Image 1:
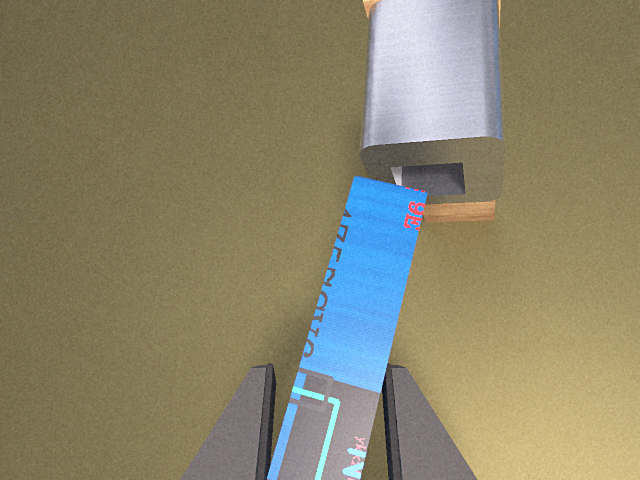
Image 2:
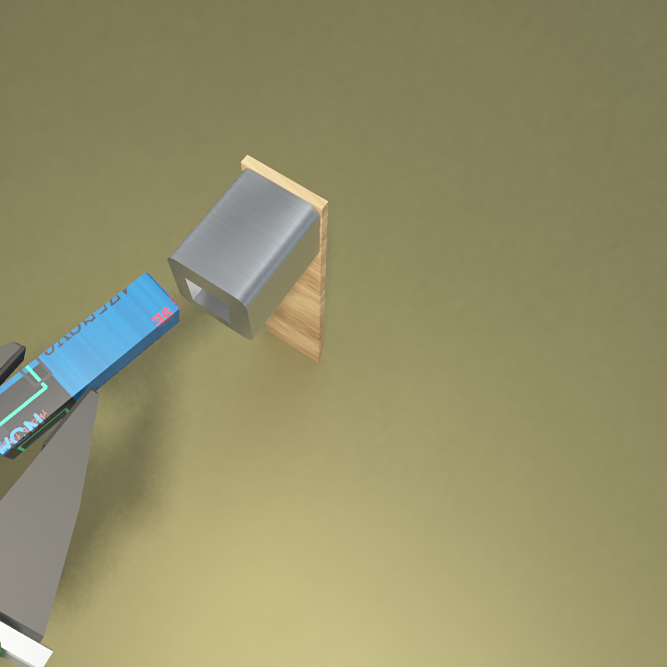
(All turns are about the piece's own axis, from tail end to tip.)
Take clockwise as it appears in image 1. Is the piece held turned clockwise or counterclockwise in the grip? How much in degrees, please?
counterclockwise, 3 deg
